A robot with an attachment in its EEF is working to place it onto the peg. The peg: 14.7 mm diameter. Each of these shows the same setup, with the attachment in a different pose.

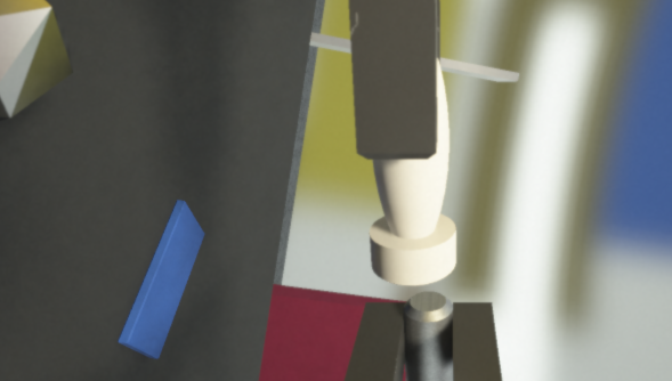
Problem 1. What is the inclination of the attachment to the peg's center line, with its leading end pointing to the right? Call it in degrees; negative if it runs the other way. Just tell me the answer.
0
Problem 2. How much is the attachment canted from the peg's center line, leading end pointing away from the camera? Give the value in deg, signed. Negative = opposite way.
+3
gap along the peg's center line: 14.7 mm

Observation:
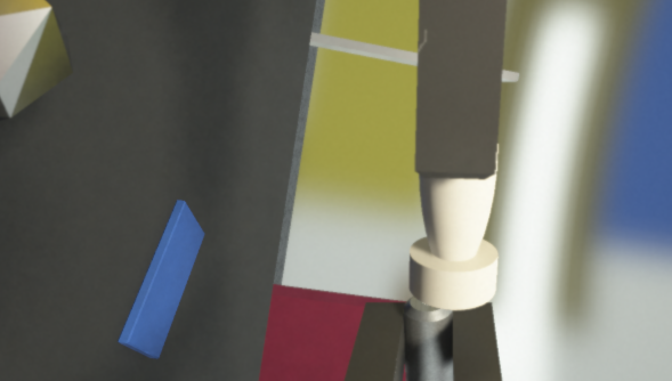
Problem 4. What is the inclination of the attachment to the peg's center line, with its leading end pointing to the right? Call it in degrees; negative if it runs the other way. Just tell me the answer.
-2
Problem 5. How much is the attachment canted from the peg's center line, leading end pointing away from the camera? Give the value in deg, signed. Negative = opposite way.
-2
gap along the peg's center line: 10.4 mm

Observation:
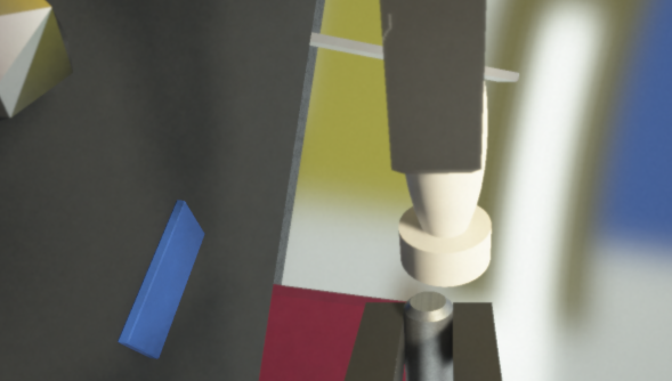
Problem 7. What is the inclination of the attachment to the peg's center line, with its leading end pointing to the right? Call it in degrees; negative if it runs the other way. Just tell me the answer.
+1
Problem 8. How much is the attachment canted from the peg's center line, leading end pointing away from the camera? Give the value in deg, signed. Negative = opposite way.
+12
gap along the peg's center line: 20.2 mm

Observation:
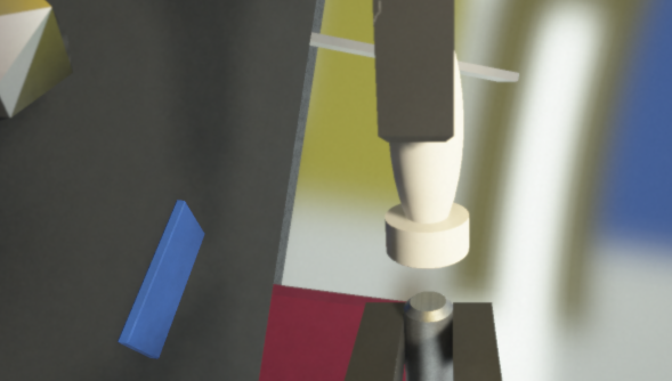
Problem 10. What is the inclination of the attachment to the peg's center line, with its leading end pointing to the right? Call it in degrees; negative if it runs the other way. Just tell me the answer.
0
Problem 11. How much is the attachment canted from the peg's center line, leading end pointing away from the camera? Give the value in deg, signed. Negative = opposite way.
0
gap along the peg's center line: 17.0 mm

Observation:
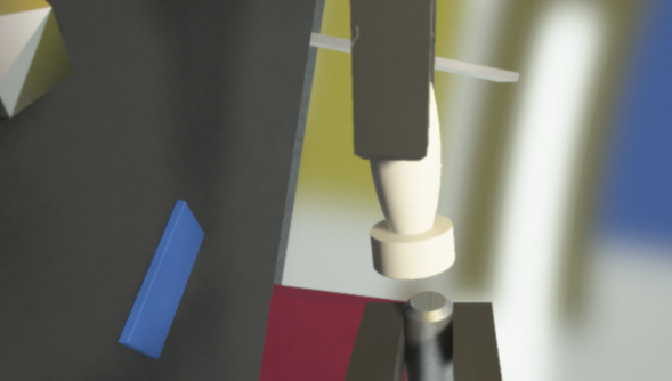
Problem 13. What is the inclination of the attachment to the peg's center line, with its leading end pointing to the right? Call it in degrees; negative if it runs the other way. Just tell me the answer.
+4
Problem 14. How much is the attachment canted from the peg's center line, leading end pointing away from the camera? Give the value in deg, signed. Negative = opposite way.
-4
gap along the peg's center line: 12.8 mm

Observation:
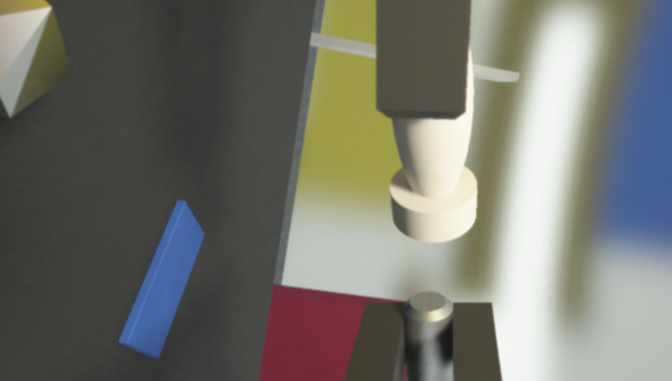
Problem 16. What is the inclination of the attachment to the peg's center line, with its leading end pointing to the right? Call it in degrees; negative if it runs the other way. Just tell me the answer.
+1
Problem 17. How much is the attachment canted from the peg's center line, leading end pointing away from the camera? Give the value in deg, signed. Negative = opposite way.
+19
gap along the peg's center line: 27.5 mm

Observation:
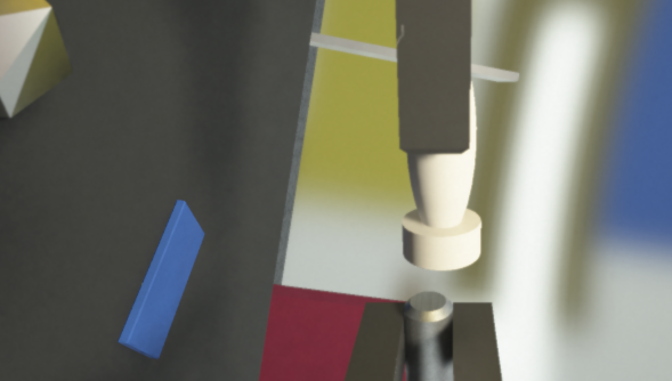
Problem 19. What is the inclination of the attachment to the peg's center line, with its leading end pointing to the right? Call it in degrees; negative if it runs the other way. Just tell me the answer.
0
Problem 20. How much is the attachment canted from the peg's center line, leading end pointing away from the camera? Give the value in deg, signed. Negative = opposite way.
0
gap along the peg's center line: 12.0 mm

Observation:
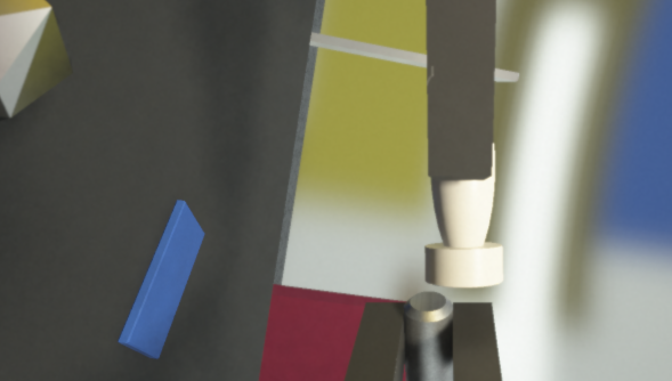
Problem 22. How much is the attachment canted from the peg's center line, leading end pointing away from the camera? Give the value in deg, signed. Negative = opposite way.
-21
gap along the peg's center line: 4.2 mm
